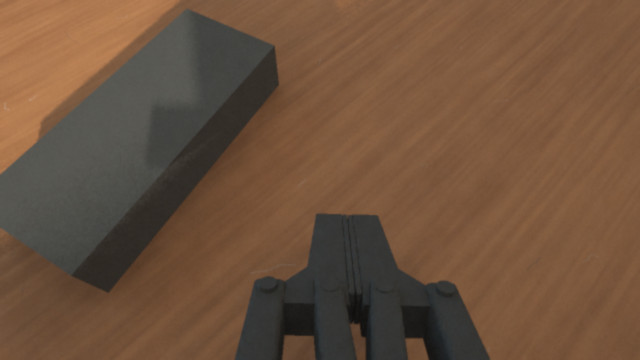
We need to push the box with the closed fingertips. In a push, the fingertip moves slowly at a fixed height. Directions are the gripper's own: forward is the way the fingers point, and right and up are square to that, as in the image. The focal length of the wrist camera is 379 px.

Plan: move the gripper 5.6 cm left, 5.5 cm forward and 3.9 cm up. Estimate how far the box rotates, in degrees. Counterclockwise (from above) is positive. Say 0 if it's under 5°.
24

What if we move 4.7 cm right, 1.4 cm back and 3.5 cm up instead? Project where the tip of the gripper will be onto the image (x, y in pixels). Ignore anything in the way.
[530, 152]
